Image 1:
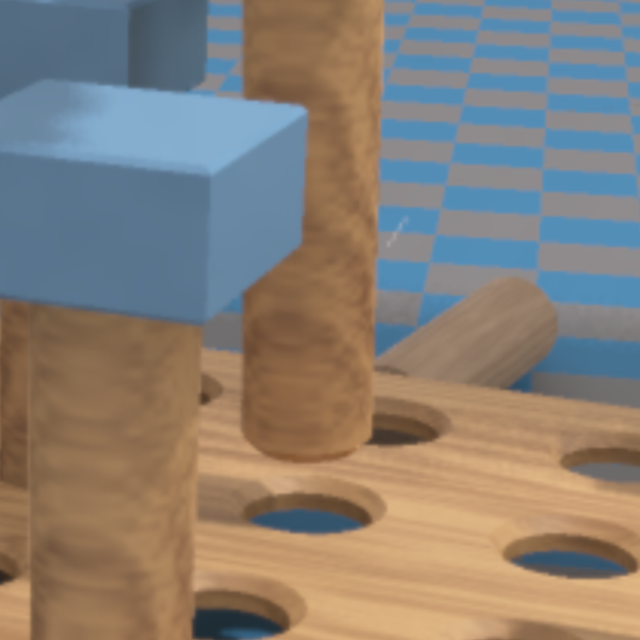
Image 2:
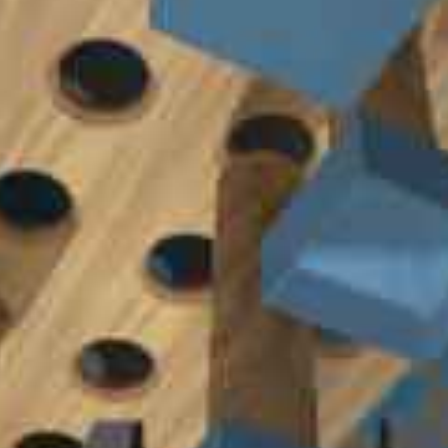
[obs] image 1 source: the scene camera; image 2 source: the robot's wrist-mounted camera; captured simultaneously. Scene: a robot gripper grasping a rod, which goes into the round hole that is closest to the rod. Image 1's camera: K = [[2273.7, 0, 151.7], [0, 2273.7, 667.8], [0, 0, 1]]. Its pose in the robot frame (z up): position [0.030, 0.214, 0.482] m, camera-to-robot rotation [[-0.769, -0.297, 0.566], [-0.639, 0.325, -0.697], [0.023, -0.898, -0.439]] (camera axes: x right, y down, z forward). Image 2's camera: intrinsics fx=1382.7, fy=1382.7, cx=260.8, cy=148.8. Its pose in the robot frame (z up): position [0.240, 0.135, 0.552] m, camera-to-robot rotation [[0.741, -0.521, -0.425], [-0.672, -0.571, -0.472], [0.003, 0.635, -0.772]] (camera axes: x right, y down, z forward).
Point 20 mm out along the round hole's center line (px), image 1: (318, 313)
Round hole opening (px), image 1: (307, 503)
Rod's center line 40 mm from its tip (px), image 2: (261, 389)
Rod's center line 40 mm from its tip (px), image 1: (312, 36)
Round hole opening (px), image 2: (271, 154)
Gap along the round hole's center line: 7.0 mm

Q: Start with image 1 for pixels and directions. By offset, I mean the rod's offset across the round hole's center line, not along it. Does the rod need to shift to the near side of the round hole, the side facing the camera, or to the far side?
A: far

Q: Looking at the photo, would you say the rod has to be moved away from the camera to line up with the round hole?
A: Yes
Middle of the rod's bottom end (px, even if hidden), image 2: (261, 181)

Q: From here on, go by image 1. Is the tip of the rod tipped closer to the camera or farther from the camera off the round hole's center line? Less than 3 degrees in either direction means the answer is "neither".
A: neither
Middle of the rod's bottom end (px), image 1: (306, 444)

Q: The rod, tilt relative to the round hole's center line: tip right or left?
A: Right

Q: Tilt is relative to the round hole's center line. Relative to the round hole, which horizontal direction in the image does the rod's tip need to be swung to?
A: Left
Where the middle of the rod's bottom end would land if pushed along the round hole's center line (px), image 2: (261, 150)
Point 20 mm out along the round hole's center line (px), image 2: (272, 248)
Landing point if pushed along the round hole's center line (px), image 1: (302, 509)
